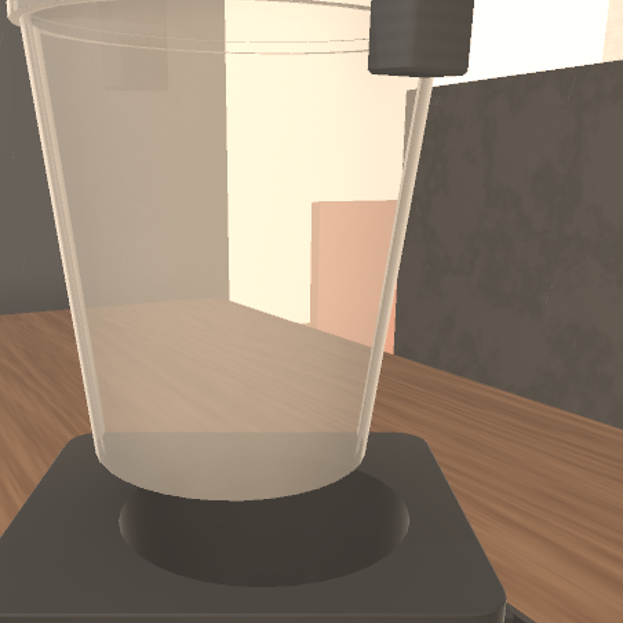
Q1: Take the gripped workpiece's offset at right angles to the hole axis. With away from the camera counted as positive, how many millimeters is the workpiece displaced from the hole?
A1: 7.6 mm

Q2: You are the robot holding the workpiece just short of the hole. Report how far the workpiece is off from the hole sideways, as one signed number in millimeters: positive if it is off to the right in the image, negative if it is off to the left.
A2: -5.6 mm
